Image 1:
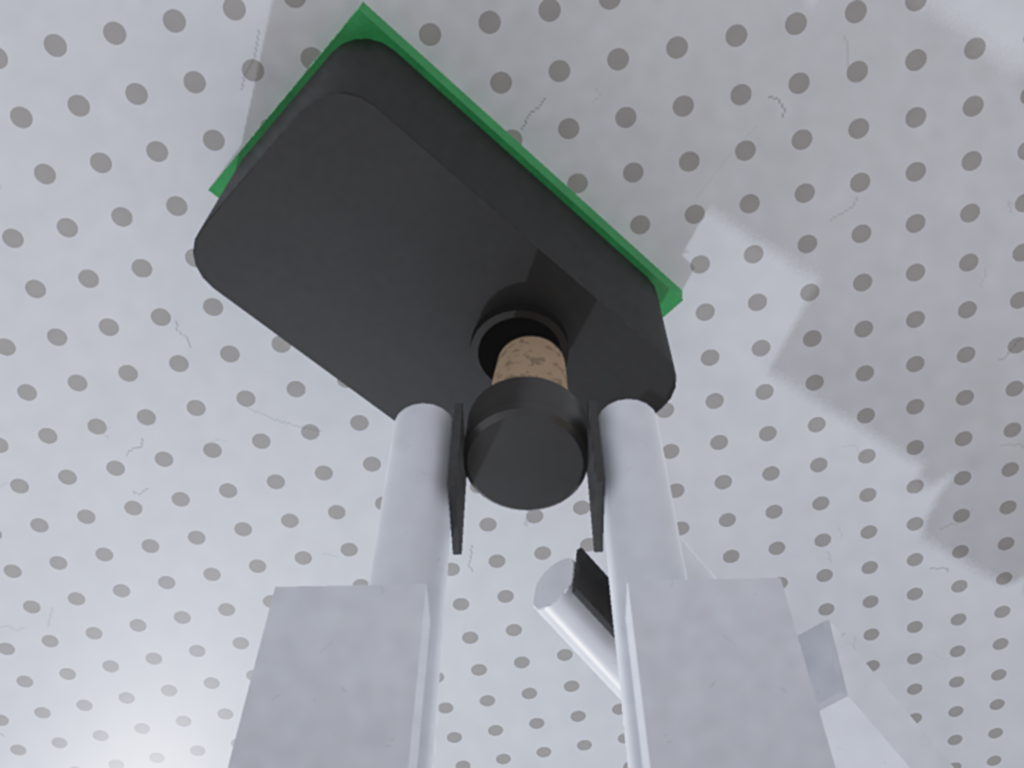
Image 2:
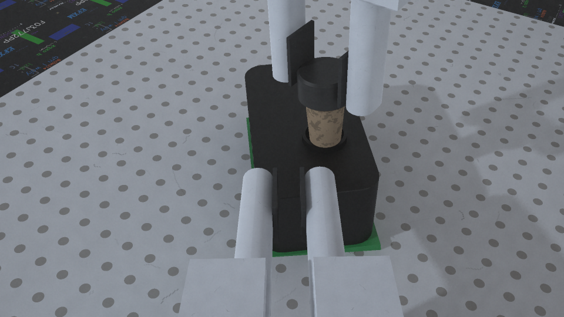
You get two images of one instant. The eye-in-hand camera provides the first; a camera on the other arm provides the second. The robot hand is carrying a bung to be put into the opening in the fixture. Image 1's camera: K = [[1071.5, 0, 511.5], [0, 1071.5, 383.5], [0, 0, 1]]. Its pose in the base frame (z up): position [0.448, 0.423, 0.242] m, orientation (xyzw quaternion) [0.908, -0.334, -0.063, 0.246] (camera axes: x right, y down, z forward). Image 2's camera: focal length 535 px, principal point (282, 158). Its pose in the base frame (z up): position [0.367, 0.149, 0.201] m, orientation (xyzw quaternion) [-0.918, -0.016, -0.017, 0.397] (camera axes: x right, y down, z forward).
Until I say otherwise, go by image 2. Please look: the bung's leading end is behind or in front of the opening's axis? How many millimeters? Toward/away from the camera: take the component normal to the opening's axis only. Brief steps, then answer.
Image 2: leading end at (325, 137), opening at (324, 132)
Image 1: leading end at (531, 365), opening at (519, 353)
Let g be the gap along the axis, d the offset away from image 2's camera, and s the offset to the right in image 2
s ≈ 0.4 mm
In image 2 it looks -2.0 mm out along the axis: 0.75 g + 0.66 d = -2.0
In image 1 it looks 2.5 mm out along the axis: 0.51 g - 0.7 d - 0.5 s = 2.5
Solving: g = 0.4 mm, d = -3.5 mm
Answer: 3.5 mm in front

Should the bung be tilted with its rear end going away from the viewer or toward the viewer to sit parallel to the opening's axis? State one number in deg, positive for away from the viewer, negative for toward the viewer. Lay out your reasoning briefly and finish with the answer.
Leading end at (325, 137)
30 mm back along its center line: (325, 81)
If it were straight, that would be at (326, 82)
The difference has a component of 1.6 px away from the viewer
At about 1.43 px/mm, that's 1.6 / 1.43 = 1.1 mm
Its rear end leans asin(1.1 / 30) = 2° that way, so its leading end points toward the viewer
Answer: -2
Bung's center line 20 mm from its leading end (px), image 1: (527, 418)
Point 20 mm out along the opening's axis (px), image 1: (519, 406)
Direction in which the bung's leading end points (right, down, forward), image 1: [0.05, -0.52, 0.85]
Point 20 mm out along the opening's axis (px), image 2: (325, 97)
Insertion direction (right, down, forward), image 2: [0.03, 0.72, 0.69]
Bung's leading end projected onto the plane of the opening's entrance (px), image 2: (325, 138)
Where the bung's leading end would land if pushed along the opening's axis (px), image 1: (531, 364)

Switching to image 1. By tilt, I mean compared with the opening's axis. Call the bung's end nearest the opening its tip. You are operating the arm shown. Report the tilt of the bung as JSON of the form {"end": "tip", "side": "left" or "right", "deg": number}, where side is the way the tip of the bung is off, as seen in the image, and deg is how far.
{"end": "tip", "side": "right", "deg": 2}

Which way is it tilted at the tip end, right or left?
right
